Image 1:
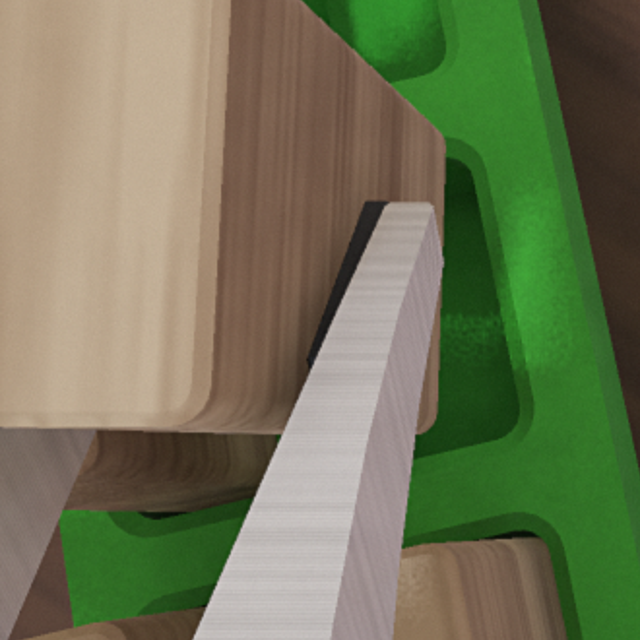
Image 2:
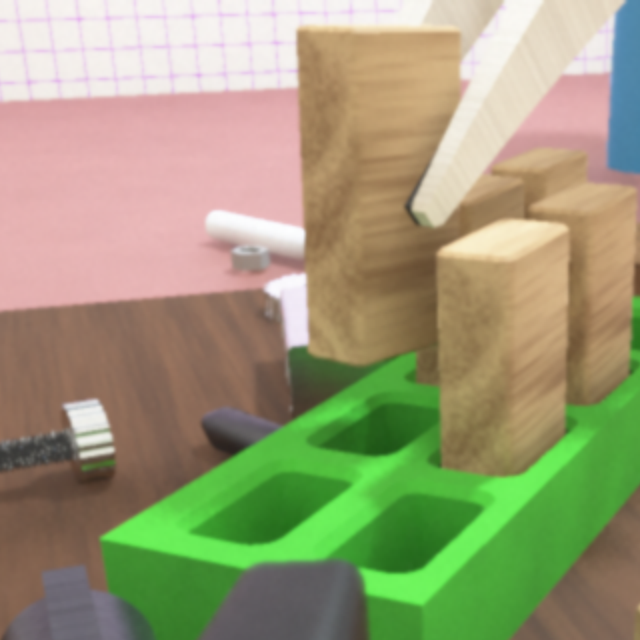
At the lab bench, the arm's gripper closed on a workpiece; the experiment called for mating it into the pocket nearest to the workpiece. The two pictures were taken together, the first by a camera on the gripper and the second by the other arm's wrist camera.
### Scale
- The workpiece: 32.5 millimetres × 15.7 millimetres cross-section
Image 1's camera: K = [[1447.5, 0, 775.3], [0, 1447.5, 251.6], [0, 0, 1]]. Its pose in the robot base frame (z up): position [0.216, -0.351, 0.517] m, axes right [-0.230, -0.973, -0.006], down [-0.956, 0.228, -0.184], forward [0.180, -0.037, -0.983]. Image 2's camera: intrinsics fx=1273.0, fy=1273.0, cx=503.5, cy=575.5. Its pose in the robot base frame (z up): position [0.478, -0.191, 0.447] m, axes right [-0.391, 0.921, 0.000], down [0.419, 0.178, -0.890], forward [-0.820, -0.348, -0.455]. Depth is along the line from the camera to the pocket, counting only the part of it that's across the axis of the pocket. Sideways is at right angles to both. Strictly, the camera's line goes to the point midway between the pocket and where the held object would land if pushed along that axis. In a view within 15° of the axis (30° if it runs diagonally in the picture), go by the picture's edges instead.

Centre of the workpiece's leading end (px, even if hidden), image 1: (368, 278)
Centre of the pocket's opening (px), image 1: (418, 304)
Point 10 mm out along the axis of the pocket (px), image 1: (395, 290)
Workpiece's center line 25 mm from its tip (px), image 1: (288, 244)
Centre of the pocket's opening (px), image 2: (385, 421)
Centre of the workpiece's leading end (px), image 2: (385, 347)
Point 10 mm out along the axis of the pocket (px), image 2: (383, 377)
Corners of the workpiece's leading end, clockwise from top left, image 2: (309, 355), (407, 328), (457, 339), (360, 367)
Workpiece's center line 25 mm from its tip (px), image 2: (383, 224)
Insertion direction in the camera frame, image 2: [0.00, 0.89, 0.46]
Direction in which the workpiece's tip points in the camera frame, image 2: [-0.02, 0.91, 0.42]
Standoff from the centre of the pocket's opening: 16.8 mm
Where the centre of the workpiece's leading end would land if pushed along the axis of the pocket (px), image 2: (388, 423)
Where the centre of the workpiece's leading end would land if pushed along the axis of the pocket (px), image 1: (409, 302)
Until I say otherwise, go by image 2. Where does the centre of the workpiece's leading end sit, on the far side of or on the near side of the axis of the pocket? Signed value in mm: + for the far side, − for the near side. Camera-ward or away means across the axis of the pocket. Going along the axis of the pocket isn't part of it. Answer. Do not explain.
-0.9
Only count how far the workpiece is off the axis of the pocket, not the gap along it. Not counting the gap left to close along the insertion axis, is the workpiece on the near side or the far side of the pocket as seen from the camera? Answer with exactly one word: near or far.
near
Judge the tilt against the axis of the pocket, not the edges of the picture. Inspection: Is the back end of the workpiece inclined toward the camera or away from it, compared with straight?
The back end is inclined 2° away from the camera.
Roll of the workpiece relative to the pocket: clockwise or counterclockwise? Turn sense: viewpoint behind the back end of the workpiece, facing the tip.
Clockwise
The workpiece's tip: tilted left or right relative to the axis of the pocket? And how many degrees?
2 degrees left
